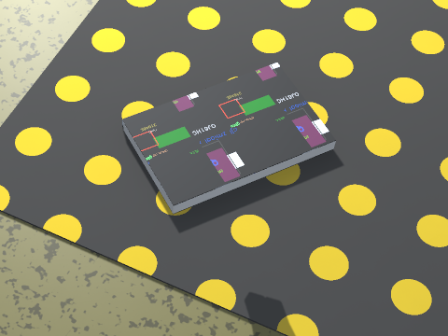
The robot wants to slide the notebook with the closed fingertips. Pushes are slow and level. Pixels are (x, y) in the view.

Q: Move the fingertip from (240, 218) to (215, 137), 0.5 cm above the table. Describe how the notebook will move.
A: It slides, and turns clockwise by about 20° (seen from above).
